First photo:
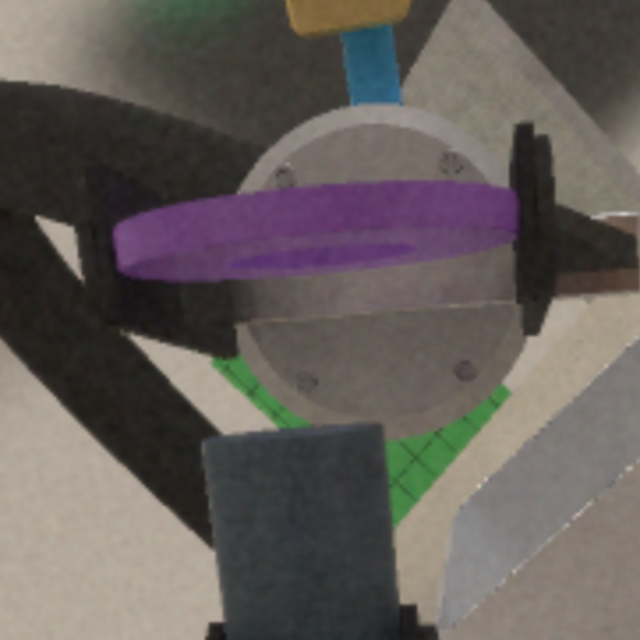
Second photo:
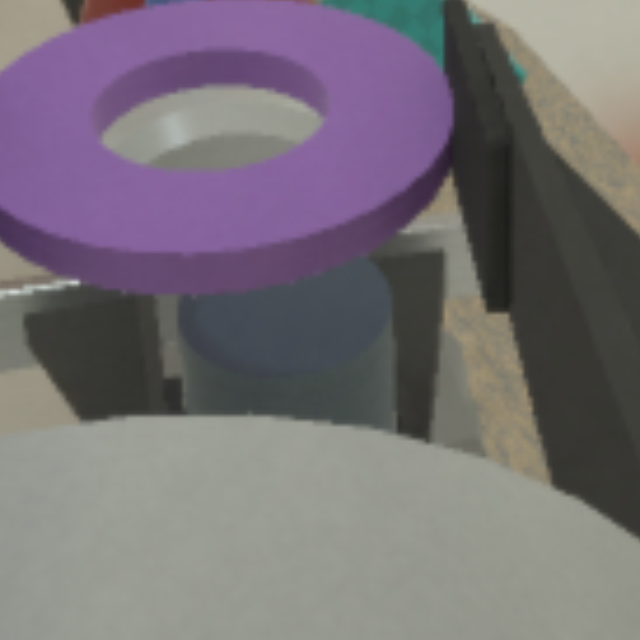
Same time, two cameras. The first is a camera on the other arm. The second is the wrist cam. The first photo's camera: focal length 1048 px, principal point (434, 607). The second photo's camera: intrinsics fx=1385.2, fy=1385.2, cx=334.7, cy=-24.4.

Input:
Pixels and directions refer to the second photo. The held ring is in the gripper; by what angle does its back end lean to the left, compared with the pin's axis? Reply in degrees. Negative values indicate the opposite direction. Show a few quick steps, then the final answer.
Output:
Leading end at (213, 144)
10 mm back along its center line: (207, 66)
If it were straight, that would be at (206, 67)
The difference has a component of 1.4 px to the right
At about 9.19 px/mm, that's 1.4 / 9.19 = 0.2 mm
Its back end leans asin(0.2 / 10) = 1° that way, so its leading end points to the left
So: -1
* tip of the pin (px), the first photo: (293, 431)
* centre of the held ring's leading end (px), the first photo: (322, 257)
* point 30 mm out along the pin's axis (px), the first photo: (269, 208)
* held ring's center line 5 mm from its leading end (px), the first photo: (318, 218)
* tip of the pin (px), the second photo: (284, 302)
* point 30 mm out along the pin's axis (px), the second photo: (268, 87)
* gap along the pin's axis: 23.1 mm
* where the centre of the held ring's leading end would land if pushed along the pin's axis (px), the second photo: (229, 308)
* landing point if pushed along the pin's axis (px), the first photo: (339, 428)
